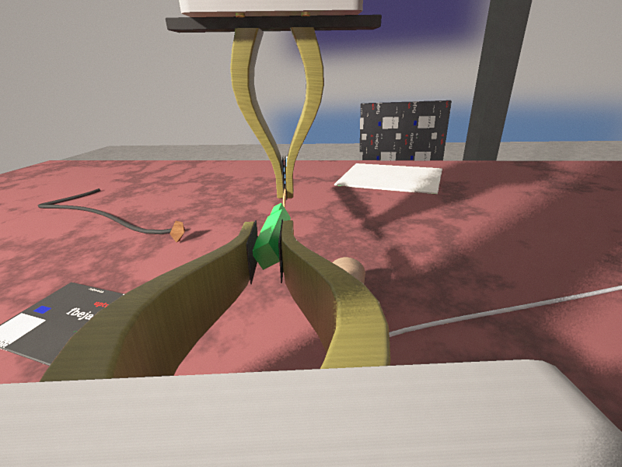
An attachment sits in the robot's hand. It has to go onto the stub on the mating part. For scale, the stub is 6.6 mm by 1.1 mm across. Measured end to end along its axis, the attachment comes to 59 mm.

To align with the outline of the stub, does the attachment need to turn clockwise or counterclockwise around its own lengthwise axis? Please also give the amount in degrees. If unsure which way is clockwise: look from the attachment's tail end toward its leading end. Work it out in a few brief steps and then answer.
Across its leading end, its midline runs from (277, 204) to (287, 220)
Matched to the stub, that would run from (282, 203) to (283, 221)
So it's rolled about 28° counterclockwise
Answer: 28° clockwise

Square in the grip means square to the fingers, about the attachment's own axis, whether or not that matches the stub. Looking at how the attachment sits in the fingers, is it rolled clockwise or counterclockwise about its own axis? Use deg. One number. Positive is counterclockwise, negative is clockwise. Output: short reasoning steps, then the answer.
Across its leading end, its midline runs from (277, 204) to (287, 220)
Square in the fingers, that would run from (282, 203) to (283, 221)
So it's rolled about 28° counterclockwise
Answer: 28
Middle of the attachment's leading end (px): (282, 212)
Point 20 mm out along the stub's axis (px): (282, 212)
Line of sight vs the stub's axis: 17°
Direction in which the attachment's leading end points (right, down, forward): [0.04, -0.38, 0.93]
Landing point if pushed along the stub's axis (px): (283, 202)
